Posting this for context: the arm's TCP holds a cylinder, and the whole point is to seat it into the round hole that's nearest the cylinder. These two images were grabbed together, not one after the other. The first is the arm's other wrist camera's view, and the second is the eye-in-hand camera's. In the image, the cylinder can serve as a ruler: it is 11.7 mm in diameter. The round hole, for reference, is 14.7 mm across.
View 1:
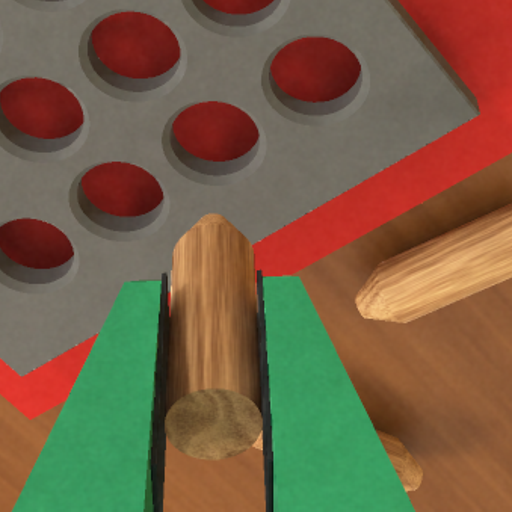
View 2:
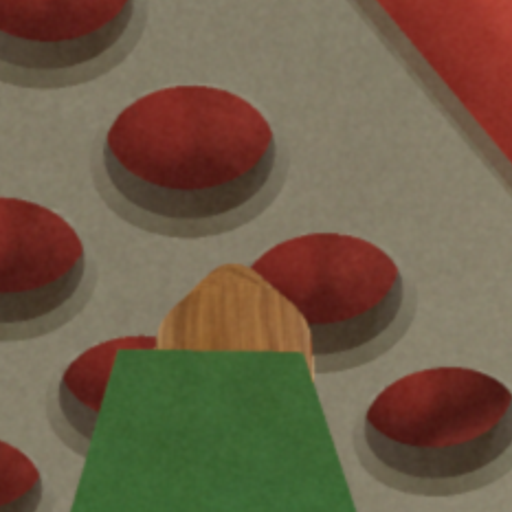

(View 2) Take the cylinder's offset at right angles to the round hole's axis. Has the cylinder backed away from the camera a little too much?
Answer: No
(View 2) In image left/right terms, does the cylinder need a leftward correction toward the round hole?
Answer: Yes
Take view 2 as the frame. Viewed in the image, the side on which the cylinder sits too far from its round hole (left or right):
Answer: Right
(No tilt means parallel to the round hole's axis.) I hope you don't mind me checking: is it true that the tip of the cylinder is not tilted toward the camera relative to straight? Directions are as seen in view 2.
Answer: Yes
